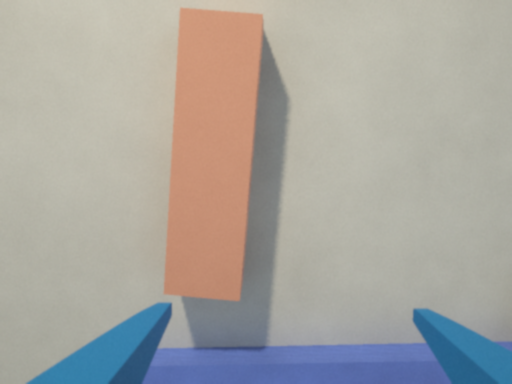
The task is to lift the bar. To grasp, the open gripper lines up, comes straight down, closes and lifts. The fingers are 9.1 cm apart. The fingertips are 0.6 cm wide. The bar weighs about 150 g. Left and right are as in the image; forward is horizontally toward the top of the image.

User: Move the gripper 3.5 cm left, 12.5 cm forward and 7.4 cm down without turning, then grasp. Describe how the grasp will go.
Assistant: It's held firmly, and lifts cleanly.

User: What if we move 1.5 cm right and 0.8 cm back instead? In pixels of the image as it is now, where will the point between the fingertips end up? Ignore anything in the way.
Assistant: [330, 332]

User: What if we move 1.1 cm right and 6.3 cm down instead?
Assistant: [307, 262]

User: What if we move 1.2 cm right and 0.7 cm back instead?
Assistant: [322, 328]
